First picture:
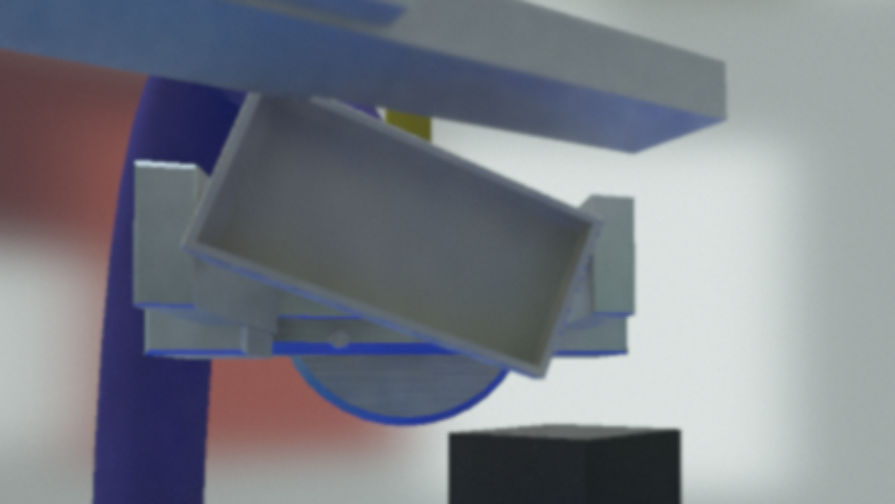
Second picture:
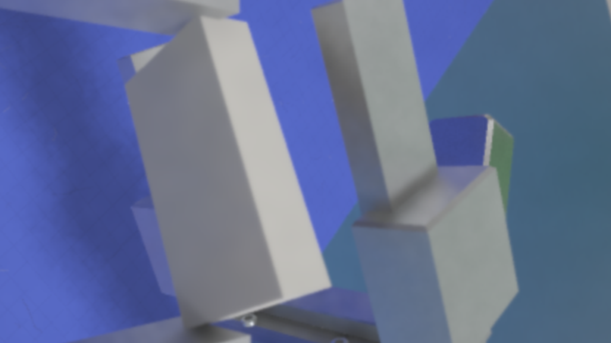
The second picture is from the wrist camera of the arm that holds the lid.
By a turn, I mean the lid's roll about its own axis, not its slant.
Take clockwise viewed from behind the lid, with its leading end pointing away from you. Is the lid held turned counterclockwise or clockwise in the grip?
Counterclockwise
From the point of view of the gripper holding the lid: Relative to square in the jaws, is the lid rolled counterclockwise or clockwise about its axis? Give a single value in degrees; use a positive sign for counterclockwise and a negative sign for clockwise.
21
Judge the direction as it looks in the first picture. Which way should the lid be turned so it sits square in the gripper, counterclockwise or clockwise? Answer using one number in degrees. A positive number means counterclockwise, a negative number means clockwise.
21
